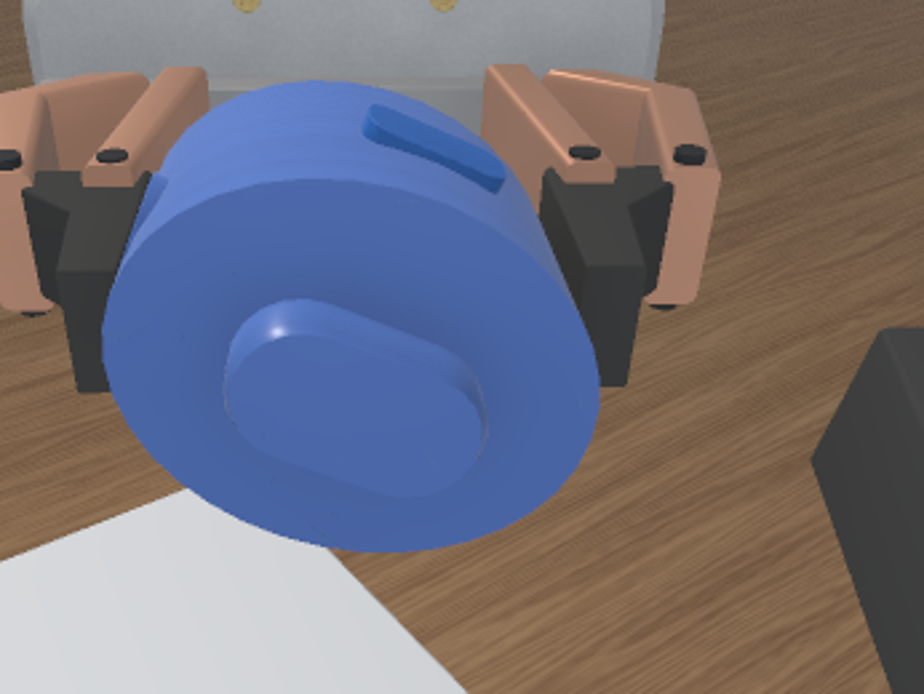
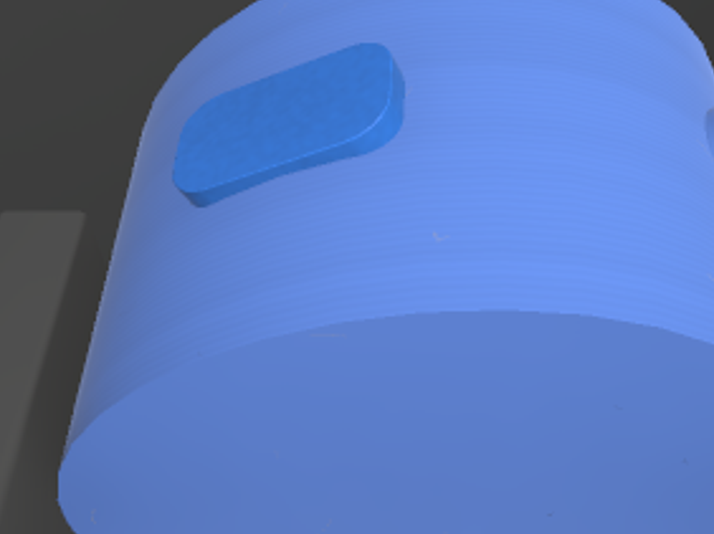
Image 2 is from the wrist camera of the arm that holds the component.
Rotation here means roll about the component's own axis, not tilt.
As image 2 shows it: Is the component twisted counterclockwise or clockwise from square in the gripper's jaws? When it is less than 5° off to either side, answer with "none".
counterclockwise
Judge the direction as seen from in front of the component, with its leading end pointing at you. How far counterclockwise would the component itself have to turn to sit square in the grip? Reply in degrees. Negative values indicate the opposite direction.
23.8
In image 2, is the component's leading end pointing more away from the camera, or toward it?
away
